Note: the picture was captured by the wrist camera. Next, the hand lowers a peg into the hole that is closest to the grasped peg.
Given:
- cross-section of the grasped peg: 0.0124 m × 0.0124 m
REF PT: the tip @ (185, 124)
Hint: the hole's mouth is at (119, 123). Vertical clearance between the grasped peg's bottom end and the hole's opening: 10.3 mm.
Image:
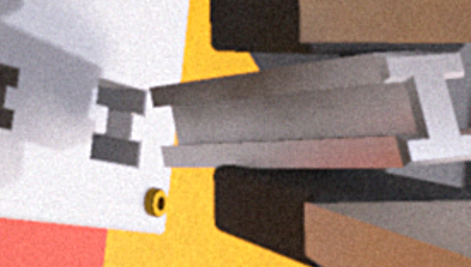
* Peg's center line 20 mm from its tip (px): (318, 114)
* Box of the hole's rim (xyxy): [91, 77, 146, 167]
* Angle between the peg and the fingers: 17°
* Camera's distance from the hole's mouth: 13.1 cm
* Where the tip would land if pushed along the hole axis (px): (121, 117)
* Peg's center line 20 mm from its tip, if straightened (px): (348, 141)
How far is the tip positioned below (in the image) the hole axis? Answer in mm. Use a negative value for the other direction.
-1.0
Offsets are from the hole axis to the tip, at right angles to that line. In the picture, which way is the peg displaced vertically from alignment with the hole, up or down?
Up
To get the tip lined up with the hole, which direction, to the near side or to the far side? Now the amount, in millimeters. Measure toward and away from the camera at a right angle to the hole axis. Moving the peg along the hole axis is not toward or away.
0.5 mm to the near side
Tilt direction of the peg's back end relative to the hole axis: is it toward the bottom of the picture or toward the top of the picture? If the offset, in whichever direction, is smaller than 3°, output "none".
Up
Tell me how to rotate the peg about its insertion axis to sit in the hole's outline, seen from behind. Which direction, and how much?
Clockwise, 12 degrees
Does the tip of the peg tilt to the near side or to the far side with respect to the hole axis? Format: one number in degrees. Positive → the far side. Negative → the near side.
+17
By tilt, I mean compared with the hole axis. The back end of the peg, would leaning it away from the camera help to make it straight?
Yes
